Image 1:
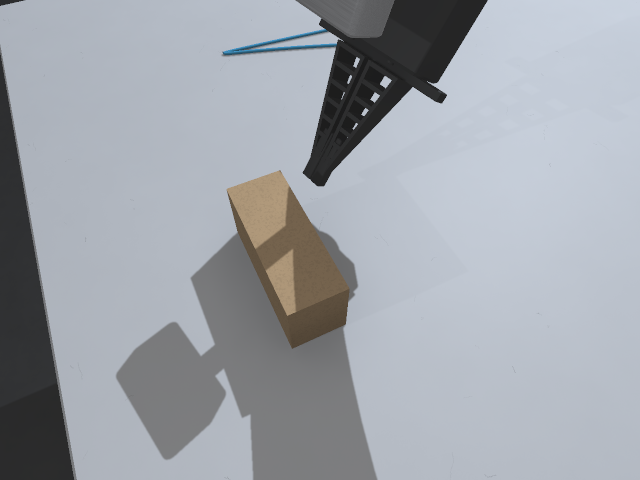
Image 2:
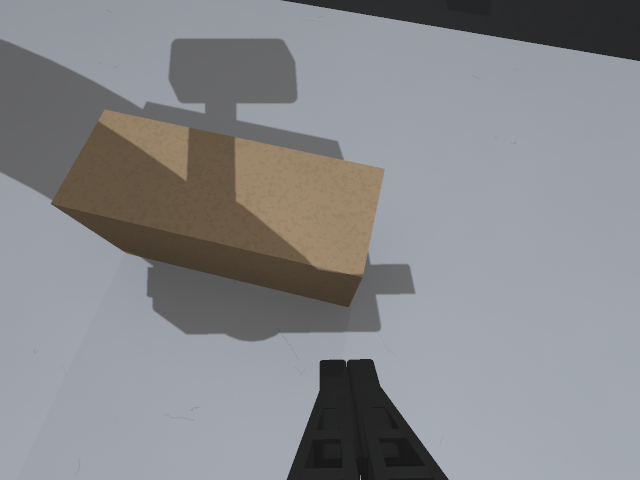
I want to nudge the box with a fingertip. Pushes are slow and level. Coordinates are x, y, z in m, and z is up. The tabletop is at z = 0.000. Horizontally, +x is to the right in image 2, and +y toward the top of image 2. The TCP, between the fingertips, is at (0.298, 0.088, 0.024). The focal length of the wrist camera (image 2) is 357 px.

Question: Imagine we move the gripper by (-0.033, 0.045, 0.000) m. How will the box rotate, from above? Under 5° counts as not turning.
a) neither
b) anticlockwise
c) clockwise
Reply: b

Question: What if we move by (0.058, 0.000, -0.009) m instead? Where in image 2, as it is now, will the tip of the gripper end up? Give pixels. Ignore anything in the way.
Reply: (509, 370)

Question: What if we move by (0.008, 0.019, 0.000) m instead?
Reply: (367, 310)

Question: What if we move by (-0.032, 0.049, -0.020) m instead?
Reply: (264, 247)
